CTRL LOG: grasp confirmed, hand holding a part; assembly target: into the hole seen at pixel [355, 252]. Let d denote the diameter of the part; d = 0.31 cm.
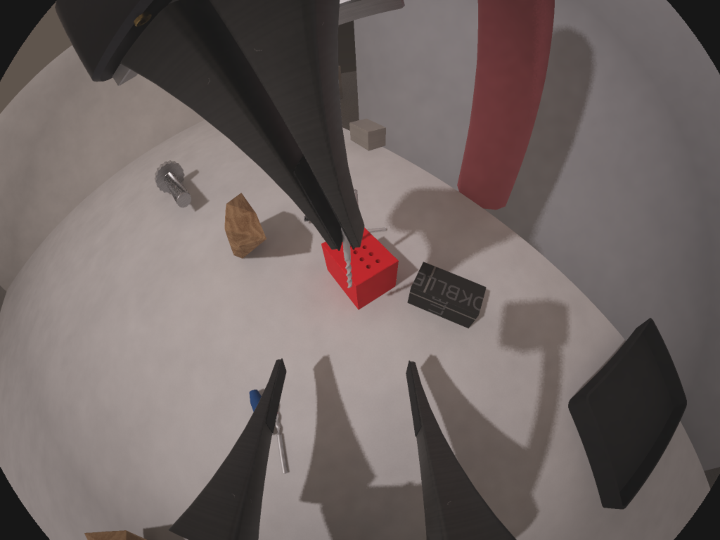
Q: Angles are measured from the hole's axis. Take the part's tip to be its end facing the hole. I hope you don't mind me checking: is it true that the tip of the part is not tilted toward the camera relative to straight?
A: Yes
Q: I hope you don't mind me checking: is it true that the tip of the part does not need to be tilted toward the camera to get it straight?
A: No
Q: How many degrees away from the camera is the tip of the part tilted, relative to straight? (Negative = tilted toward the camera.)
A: 7.9°
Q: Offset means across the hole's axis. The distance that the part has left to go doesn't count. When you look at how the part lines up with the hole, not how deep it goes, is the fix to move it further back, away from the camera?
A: Yes
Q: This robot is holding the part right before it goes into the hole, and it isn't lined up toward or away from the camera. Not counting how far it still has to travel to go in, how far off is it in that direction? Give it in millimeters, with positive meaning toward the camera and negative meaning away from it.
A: +32 mm
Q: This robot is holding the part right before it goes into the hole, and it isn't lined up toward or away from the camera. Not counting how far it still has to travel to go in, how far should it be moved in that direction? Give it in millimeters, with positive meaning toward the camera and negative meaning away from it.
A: -32 mm
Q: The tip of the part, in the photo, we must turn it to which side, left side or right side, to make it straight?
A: right
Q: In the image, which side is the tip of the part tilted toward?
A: Left
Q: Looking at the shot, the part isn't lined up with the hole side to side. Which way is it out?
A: Left
